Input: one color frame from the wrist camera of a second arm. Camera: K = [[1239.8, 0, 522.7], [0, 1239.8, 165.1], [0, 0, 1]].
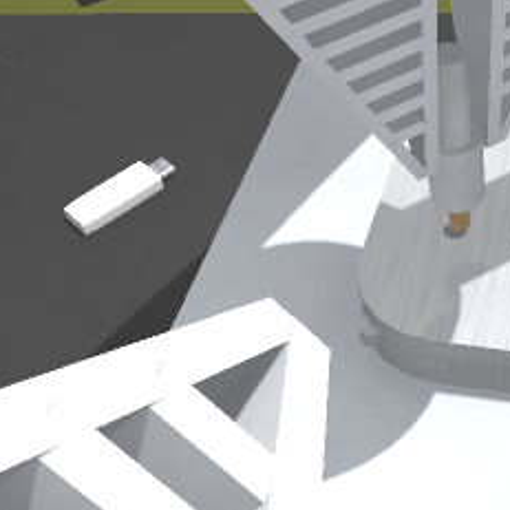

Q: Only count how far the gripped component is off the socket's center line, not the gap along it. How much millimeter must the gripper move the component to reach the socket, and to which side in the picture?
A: 1 mm to the left
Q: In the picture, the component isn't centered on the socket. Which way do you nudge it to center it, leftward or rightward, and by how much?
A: Leftward, 1 mm
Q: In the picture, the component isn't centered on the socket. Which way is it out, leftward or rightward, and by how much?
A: Rightward, 1 mm
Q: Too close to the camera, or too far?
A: Too close.
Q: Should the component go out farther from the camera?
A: Yes
